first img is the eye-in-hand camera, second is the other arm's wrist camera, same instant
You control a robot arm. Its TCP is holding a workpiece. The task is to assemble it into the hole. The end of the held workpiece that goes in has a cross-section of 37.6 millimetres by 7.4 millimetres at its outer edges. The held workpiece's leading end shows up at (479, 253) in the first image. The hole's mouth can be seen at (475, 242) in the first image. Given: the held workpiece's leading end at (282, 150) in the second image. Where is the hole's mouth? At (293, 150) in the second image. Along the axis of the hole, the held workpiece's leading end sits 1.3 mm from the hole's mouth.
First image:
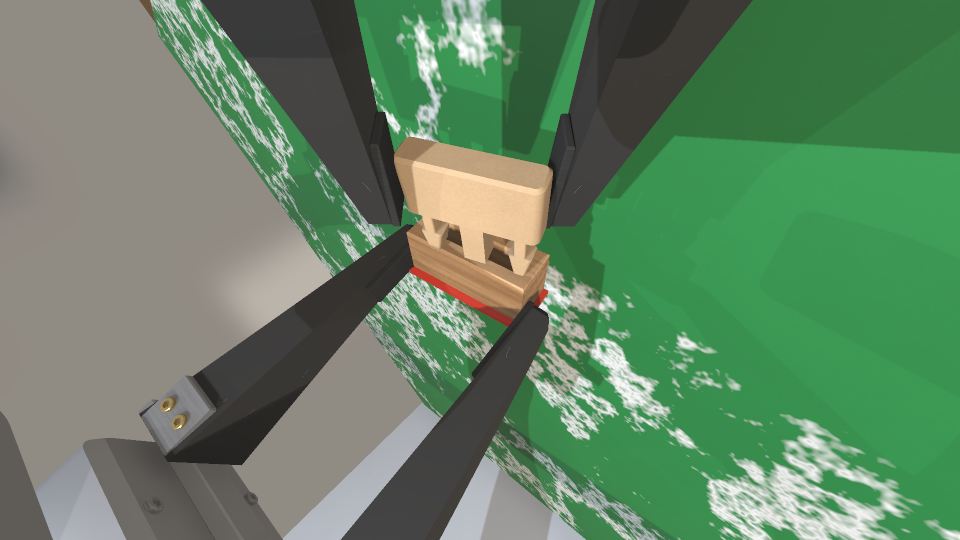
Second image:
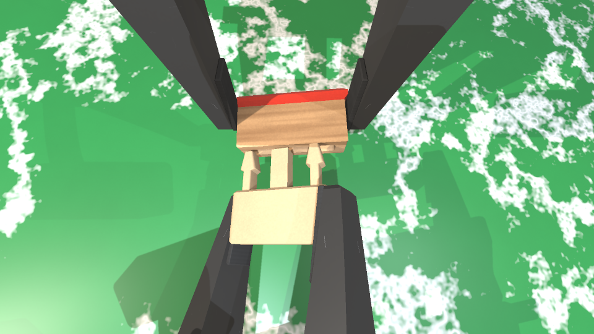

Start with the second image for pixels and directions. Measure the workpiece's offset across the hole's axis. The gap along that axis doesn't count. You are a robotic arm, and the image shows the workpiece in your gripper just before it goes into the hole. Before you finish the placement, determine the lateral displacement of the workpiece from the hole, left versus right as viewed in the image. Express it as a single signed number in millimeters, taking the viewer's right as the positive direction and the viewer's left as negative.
-4.9 mm

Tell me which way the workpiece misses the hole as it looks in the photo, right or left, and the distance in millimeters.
Left, 4.9 millimeters

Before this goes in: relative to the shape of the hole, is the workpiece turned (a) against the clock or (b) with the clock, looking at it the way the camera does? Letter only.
a

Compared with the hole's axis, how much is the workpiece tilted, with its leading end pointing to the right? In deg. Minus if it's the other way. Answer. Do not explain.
2

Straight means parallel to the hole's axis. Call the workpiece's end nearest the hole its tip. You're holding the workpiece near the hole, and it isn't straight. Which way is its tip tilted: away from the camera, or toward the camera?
away

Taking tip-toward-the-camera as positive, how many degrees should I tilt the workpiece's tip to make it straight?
7 degrees

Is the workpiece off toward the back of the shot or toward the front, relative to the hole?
Toward the front

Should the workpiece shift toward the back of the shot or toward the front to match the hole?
Toward the back

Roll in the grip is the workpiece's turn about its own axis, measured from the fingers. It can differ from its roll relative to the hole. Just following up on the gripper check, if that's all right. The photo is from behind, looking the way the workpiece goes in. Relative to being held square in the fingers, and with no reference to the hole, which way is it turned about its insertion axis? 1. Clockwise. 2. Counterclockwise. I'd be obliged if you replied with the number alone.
1

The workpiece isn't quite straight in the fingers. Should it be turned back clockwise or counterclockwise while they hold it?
It should be turned back counterclockwise, 22 degrees.

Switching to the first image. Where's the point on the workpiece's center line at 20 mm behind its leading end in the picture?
(474, 213)

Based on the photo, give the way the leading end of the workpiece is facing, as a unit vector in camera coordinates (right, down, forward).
[0.08, 0.55, 0.83]

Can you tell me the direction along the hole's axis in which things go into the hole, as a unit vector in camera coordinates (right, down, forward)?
[0.03, 0.65, 0.76]

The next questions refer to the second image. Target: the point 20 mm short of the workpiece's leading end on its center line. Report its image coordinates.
(281, 194)

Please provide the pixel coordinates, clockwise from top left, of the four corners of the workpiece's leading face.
(244, 151), (317, 142), (321, 149), (251, 157)

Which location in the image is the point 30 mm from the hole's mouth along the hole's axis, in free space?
(295, 215)

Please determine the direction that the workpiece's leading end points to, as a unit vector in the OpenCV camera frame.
[0.01, -0.94, 0.35]

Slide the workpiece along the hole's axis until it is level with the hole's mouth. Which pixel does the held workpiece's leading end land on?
(282, 148)

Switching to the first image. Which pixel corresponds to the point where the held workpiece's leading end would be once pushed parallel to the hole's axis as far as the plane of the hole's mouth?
(479, 255)

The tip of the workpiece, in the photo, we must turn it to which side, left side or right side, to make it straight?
left

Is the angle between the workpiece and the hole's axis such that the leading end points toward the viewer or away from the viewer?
away
